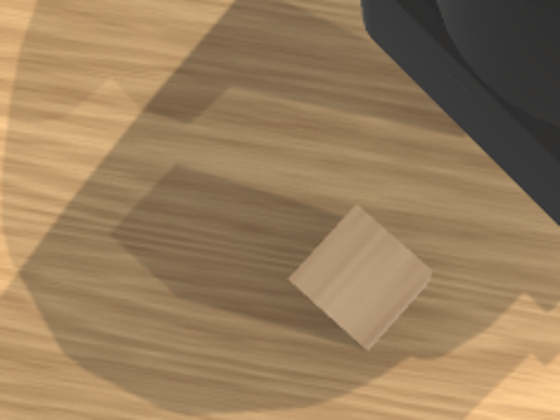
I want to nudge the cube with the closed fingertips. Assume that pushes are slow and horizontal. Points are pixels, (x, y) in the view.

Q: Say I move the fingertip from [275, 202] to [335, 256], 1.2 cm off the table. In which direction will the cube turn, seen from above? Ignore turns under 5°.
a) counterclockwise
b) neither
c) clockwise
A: b
